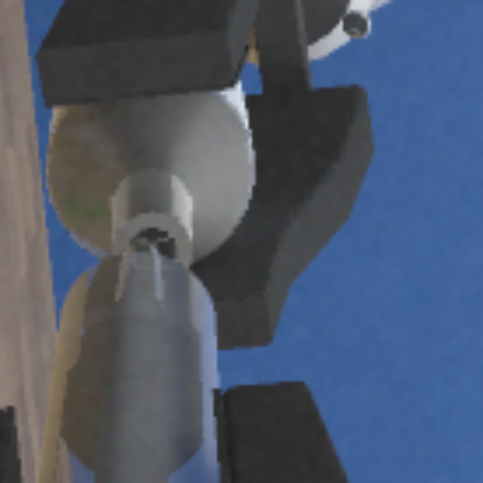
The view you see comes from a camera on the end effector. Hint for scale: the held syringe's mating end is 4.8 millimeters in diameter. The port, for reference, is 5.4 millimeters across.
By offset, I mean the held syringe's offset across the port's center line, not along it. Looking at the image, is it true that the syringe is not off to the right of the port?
Yes
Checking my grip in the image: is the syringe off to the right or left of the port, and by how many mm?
Left, 1 mm
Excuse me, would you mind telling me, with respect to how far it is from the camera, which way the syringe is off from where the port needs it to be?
Too near the camera
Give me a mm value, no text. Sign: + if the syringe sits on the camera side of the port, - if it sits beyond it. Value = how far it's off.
5
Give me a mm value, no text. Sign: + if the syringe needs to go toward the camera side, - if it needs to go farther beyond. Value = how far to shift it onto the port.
-5
